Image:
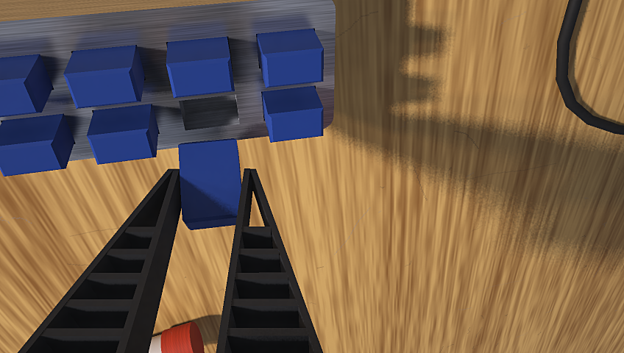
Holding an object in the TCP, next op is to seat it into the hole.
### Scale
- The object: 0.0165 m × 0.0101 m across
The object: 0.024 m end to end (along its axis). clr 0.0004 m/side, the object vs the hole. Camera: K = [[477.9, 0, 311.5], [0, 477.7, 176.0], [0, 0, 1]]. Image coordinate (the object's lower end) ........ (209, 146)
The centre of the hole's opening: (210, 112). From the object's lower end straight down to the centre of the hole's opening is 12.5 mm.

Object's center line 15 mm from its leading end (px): (213, 194)
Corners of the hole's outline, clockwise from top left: (178, 100), (235, 94), (239, 124), (185, 130)
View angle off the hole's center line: 31 deg
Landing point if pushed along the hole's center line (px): (207, 123)
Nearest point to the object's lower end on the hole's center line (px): (211, 134)
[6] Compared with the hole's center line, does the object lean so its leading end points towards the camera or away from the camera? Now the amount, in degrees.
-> 32 deg towards
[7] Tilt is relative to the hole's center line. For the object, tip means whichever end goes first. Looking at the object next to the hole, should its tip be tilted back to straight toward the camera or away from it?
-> Its tip should be tilted back away from the camera.
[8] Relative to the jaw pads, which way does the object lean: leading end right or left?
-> Left
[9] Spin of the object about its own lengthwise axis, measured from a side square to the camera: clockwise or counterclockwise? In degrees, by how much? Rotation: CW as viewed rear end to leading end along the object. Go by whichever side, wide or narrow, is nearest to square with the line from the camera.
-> 5 deg counterclockwise
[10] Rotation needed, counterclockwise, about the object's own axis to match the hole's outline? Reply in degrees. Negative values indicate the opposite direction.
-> 0
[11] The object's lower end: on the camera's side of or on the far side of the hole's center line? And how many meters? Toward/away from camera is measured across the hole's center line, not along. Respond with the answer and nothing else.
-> 0.0040 m to the far side
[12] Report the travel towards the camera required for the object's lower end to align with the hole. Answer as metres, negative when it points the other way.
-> 0.0040
